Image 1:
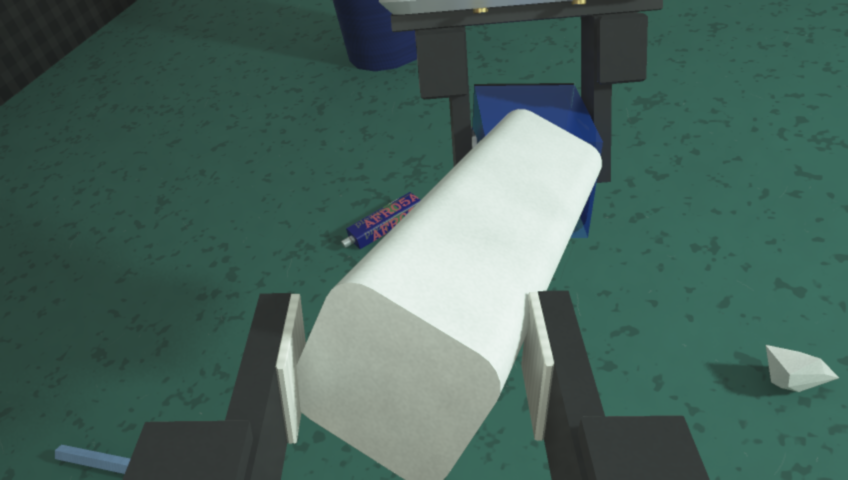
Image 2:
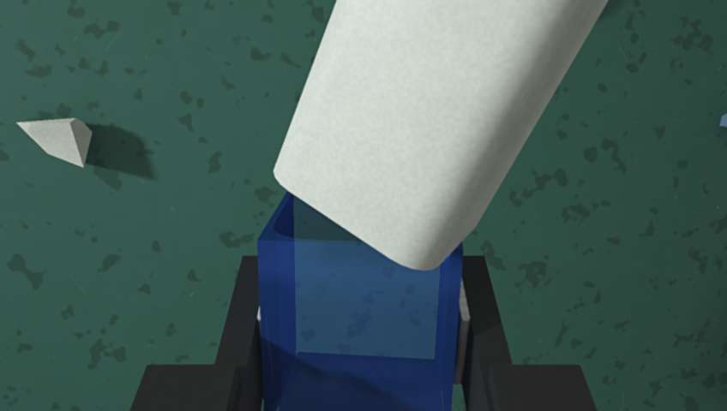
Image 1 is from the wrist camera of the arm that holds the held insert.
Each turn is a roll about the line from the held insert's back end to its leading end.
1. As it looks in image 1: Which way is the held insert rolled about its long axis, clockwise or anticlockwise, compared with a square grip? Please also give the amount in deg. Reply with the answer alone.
clockwise, 24.4 deg
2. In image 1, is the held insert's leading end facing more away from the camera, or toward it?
away
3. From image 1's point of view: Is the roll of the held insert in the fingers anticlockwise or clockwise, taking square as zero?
clockwise
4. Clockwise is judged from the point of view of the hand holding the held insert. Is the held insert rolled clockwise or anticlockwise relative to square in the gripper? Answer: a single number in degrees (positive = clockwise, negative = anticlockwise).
24.4
